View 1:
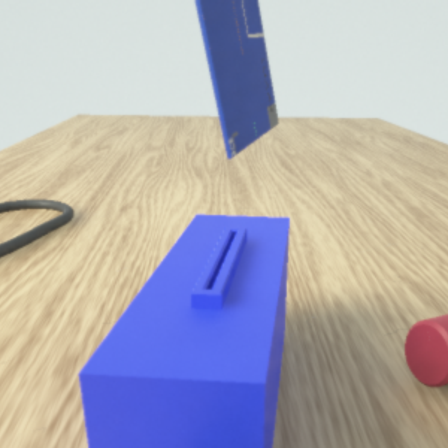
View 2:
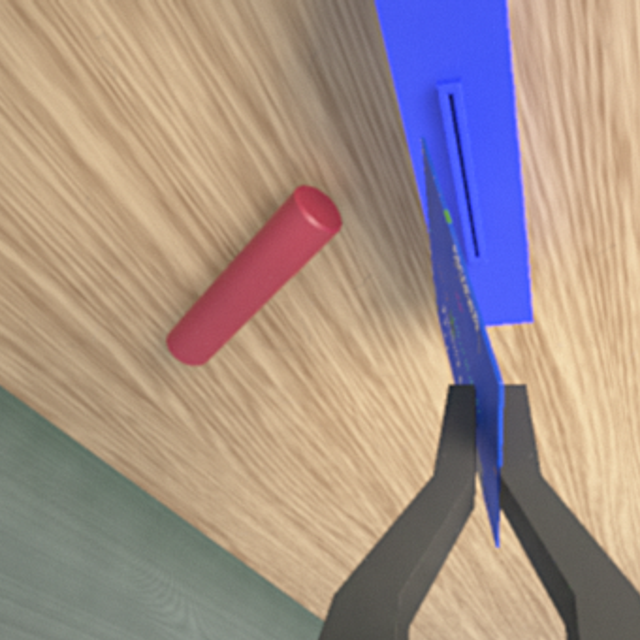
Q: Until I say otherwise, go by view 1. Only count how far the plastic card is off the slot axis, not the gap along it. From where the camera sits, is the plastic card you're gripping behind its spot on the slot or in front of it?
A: In front
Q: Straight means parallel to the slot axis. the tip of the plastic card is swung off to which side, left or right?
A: right
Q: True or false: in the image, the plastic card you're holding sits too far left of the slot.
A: False
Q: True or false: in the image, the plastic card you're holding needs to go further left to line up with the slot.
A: True
